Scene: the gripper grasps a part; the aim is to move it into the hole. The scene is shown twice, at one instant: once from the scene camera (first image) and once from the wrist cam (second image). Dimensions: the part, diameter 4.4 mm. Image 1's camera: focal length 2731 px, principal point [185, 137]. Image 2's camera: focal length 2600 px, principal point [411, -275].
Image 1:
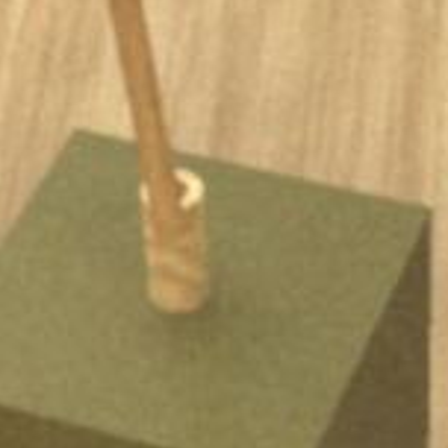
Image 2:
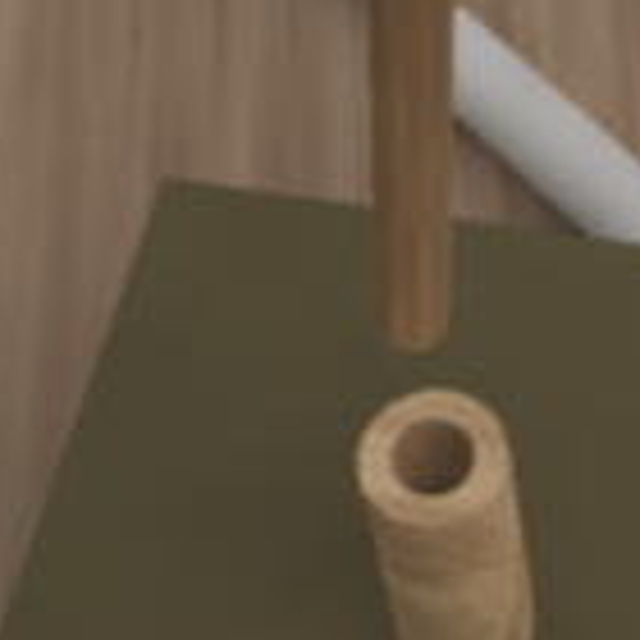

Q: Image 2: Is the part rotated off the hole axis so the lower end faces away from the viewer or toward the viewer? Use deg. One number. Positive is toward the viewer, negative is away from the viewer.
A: -3.7
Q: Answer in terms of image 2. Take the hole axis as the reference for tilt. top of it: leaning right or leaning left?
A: right
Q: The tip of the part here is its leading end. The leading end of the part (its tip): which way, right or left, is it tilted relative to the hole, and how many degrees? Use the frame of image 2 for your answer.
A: Left, 5.6°
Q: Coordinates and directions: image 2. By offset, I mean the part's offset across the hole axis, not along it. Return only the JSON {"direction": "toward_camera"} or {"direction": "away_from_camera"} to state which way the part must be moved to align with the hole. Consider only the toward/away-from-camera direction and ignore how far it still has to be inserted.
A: {"direction": "toward_camera"}
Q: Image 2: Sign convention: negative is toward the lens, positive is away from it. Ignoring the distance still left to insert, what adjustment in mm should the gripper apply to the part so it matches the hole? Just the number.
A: -8.9
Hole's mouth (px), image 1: [171, 189]
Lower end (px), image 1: [170, 230]
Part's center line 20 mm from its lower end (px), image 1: [147, 115]
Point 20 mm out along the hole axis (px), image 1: [163, 79]
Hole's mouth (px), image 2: [432, 457]
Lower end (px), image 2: [411, 318]
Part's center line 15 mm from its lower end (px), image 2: [411, 178]
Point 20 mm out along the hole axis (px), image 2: [393, 258]
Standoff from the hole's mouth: 0.4 mm
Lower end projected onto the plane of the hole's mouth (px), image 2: [412, 322]
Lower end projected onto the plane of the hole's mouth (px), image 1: [170, 232]
